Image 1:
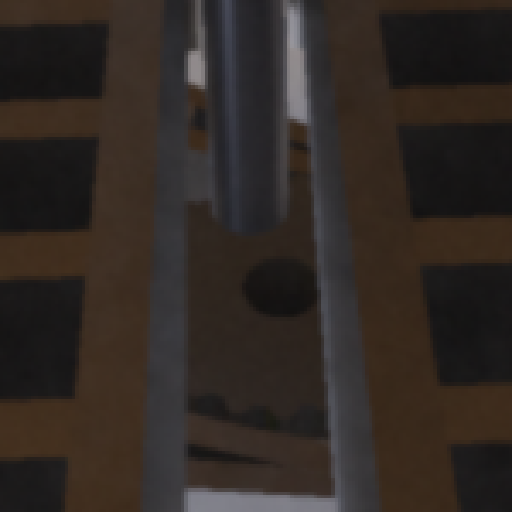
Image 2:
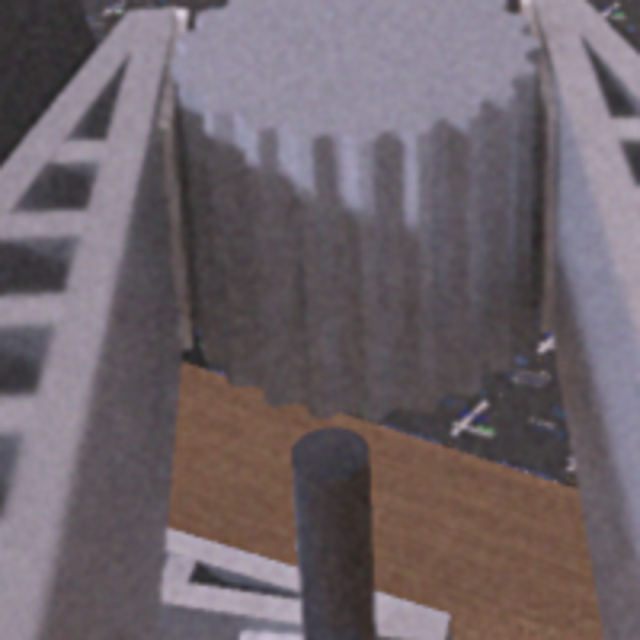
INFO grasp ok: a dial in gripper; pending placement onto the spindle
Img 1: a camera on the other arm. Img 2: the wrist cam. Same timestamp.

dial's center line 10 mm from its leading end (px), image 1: x=284, y=376
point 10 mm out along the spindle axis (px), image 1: x=253, y=302
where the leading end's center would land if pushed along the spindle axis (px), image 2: x=371, y=437
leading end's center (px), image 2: x=366, y=309
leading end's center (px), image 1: x=281, y=287
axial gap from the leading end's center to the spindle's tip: 11 mm
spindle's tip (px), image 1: x=250, y=205
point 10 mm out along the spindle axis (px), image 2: x=324, y=340
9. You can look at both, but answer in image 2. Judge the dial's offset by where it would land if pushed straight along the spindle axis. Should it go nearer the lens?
Yes
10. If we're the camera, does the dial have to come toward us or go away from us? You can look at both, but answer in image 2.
toward us
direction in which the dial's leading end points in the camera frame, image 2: [0.03, 0.90, 0.43]
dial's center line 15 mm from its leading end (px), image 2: x=358, y=123
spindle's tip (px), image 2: x=330, y=453
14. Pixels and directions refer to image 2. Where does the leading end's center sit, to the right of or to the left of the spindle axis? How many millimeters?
3 mm right
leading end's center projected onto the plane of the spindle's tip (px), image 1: x=279, y=178
